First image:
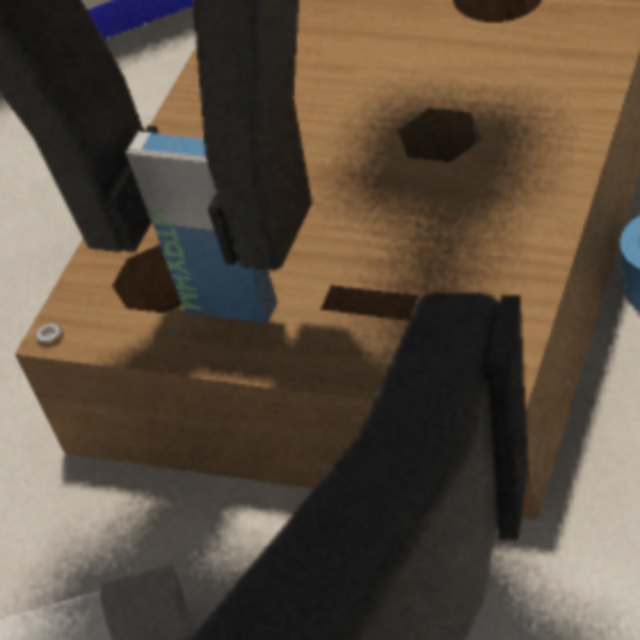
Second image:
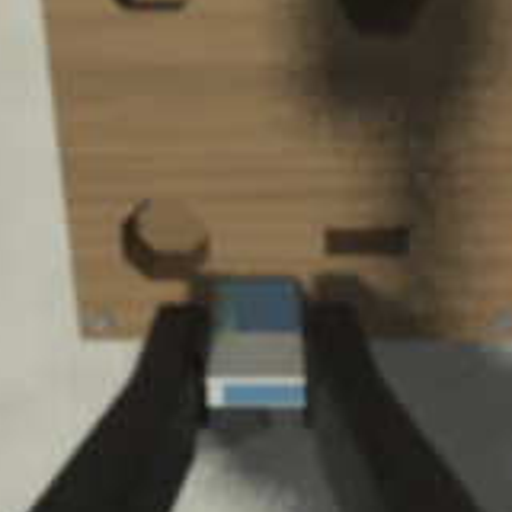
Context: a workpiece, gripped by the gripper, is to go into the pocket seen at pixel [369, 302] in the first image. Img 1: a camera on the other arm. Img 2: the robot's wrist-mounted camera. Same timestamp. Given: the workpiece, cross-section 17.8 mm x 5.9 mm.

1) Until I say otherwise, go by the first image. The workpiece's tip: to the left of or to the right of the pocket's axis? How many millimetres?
left, 26.9 mm

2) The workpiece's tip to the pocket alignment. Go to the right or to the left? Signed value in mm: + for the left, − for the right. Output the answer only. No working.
-26.9
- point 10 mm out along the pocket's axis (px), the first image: (361, 268)
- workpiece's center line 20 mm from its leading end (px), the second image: (256, 331)
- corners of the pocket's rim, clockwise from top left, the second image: (325, 225), (411, 225), (408, 256), (323, 256)
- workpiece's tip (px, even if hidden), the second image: (256, 290)

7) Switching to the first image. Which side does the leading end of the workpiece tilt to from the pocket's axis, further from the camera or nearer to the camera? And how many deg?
0°
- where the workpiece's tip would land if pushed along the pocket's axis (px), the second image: (256, 282)
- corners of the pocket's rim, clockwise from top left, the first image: (330, 284), (418, 295), (408, 321), (319, 310)
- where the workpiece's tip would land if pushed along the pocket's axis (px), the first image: (237, 324)
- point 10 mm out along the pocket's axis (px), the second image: (372, 258)
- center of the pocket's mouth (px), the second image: (367, 241)
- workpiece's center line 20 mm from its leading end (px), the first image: (208, 239)
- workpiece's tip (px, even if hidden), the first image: (232, 309)
